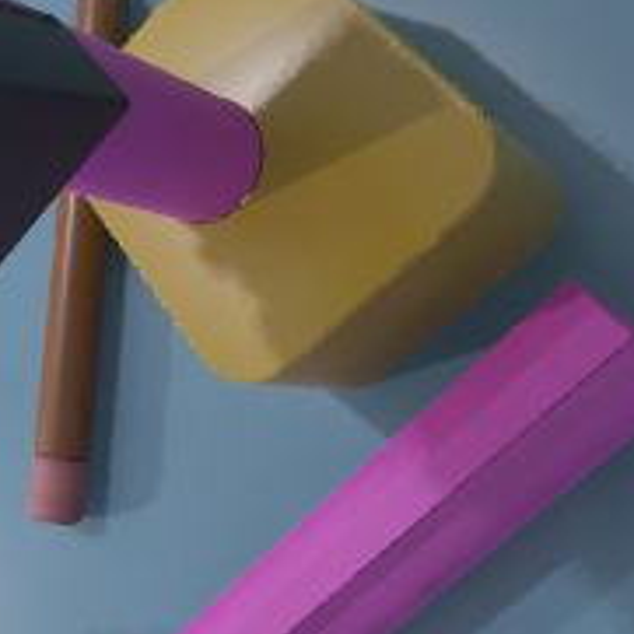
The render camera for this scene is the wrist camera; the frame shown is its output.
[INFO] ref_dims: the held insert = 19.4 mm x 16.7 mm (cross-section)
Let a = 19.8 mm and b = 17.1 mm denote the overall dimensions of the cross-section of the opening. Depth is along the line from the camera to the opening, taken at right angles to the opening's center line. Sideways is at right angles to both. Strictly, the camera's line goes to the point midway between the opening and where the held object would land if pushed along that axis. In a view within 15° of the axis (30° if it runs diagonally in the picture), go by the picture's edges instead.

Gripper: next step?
It's lined up and straight, so guide it straight in.
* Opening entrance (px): (202, 160)
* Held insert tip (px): (201, 159)
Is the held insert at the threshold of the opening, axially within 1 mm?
Yes
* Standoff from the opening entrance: 0 mm
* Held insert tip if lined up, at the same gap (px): (201, 159)
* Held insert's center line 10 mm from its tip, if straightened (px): (161, 143)
